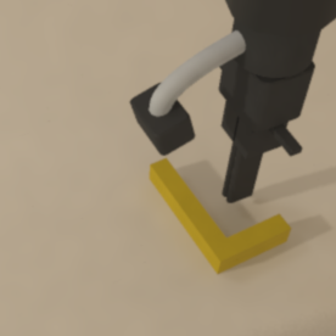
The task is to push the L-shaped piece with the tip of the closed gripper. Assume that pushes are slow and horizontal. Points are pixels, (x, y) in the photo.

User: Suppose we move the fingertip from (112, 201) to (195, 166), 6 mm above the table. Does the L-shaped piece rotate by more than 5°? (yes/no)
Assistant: yes
